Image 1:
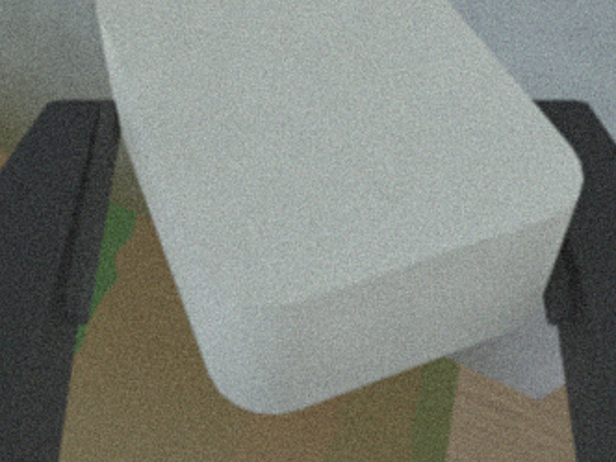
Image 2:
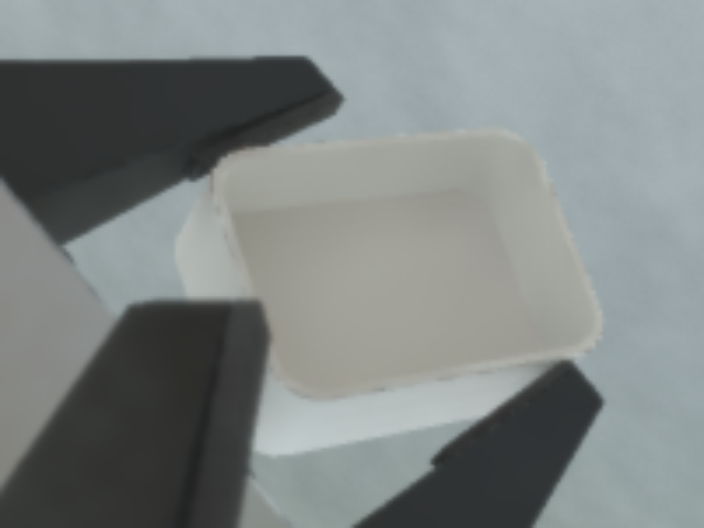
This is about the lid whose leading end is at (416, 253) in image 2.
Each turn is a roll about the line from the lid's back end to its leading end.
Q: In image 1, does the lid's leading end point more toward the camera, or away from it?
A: away
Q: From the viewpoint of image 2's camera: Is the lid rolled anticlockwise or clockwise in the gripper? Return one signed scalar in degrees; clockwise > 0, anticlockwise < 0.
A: 23
